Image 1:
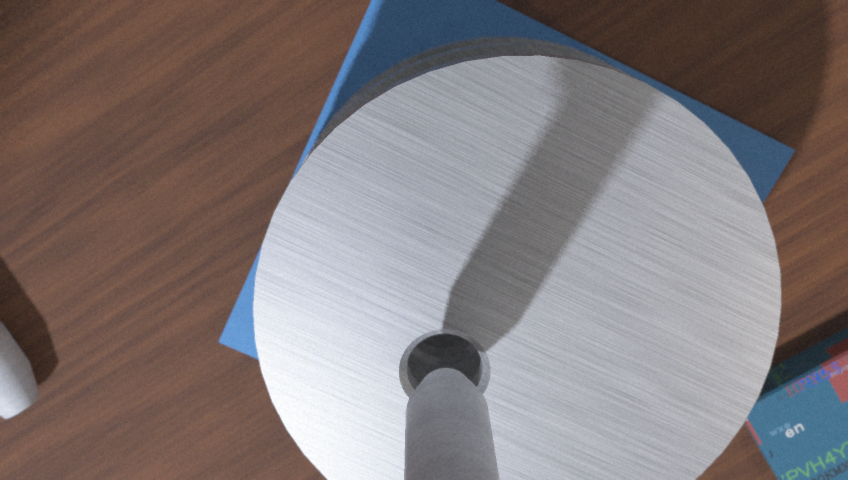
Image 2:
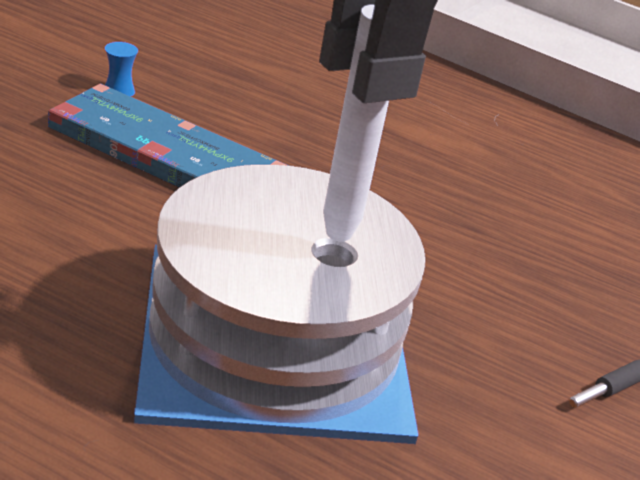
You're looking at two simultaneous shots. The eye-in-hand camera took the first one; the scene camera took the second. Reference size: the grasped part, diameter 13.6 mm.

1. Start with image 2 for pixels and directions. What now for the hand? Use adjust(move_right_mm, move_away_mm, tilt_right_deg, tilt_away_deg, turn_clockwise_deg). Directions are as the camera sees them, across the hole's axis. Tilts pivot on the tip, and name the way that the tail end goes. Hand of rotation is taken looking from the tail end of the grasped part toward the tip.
adjust(-0.1, -0.1, 0, 0, 0)
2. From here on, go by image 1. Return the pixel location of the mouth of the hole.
[444, 372]
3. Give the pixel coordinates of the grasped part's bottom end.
[445, 391]
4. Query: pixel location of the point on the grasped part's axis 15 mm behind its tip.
[448, 434]
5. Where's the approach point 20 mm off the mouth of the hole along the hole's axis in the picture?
[447, 425]
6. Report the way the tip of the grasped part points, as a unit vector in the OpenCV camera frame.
[0.00, -0.29, 0.96]
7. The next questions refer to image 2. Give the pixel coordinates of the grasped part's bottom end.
[338, 233]
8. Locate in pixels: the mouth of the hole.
[334, 252]
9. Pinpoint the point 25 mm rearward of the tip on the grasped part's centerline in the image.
[351, 171]
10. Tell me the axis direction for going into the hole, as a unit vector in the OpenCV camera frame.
[-0.16, 0.81, 0.57]
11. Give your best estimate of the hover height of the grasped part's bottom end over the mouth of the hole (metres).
0.0079
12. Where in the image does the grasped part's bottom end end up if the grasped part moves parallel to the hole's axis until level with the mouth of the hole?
[334, 252]
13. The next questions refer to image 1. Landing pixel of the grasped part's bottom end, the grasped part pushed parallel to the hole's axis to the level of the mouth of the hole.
[444, 372]
